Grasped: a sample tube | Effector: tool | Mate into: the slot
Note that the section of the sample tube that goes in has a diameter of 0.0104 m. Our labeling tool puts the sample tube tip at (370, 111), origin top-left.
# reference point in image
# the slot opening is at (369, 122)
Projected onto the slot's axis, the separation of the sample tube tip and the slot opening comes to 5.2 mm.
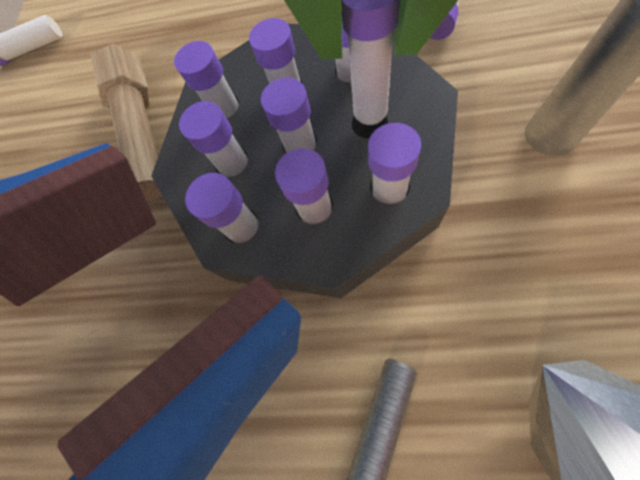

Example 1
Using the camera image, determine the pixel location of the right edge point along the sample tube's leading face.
(385, 110)

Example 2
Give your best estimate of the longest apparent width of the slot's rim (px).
37 px

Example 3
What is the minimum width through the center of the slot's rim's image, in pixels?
30 px

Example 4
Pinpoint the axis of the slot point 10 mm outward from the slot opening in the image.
(369, 101)

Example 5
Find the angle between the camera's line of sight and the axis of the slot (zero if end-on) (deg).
37 degrees

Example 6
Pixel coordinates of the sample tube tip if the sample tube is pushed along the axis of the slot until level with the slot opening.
(370, 122)

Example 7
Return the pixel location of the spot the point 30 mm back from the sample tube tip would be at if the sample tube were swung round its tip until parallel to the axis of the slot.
(369, 22)

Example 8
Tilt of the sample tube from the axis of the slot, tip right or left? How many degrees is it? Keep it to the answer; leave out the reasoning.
0 degrees

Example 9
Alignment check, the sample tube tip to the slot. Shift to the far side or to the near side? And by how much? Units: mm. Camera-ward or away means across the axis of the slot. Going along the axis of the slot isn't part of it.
near side, 0.1 mm

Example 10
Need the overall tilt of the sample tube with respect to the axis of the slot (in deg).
0 degrees
